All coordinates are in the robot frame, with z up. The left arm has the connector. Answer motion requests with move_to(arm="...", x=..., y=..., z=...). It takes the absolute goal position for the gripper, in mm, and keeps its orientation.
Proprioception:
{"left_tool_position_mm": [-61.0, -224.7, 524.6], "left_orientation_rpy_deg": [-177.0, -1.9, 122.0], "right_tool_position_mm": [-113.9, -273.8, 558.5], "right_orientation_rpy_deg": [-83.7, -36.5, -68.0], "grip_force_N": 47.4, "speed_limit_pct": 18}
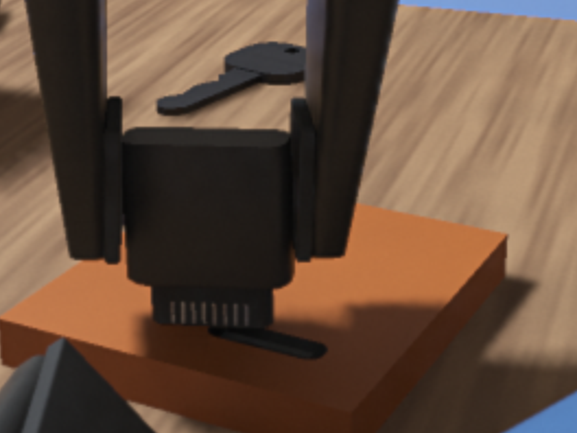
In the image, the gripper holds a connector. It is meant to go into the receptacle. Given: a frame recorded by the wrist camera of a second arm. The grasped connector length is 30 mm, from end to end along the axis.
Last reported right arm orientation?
[-83.7, -36.5, -68.0]
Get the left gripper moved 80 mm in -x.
move_to(arm="left", x=-141.0, y=-224.7, z=524.6)
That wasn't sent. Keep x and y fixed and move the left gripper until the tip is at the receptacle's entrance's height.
move_to(arm="left", x=-61.0, y=-224.7, z=524.1)
